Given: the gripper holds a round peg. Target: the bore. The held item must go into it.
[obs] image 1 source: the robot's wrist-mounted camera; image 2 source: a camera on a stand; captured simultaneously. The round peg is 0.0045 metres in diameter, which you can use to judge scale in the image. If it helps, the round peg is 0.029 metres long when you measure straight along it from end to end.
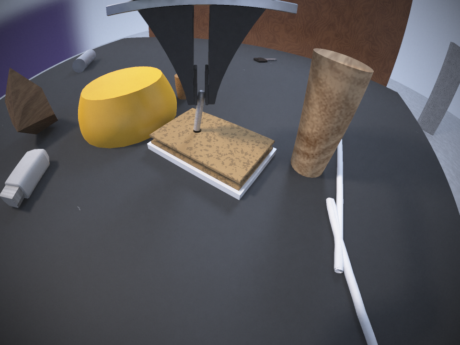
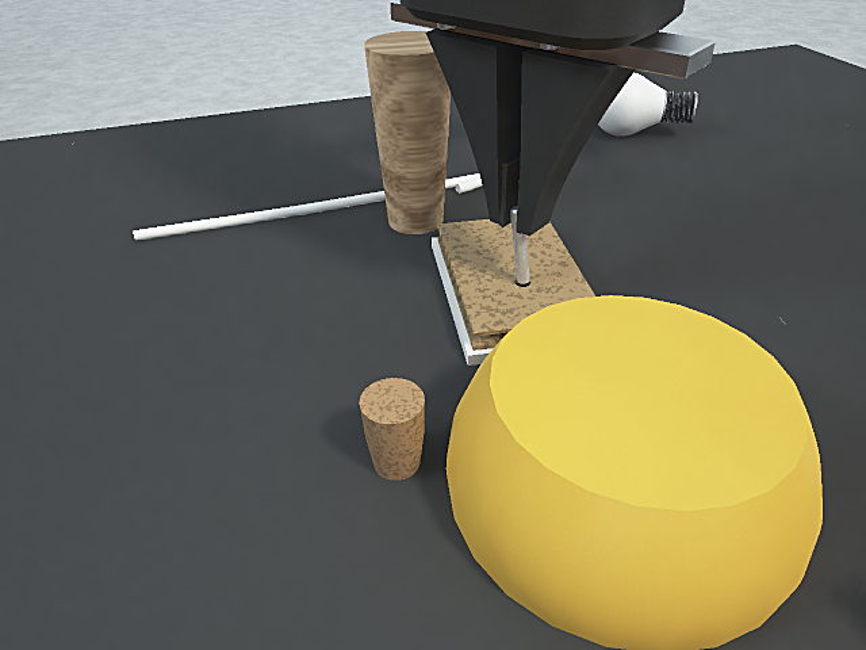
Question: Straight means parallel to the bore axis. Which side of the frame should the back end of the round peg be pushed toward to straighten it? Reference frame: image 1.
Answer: Left
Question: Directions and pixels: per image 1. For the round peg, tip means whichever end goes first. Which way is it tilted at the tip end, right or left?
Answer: left
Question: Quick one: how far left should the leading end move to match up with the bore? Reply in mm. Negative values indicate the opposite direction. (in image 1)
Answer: -0.5
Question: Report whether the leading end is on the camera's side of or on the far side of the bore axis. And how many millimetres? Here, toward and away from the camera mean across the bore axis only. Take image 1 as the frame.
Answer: 0.2 mm to the far side
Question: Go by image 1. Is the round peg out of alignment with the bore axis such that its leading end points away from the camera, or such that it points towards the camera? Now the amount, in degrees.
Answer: 2° towards
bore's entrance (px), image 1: [197, 130]
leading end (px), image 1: [196, 130]
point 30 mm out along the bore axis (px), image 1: [195, 90]
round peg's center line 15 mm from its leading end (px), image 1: [199, 110]
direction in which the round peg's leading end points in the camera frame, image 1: [-0.20, 0.72, 0.66]
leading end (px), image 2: [523, 282]
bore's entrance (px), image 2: [522, 282]
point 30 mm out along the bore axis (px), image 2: [528, 207]
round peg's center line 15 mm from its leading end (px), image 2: [520, 245]
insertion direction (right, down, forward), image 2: [0.02, 0.79, 0.61]
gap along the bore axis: 0.4 mm
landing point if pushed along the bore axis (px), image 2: [523, 283]
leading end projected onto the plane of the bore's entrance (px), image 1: [196, 130]
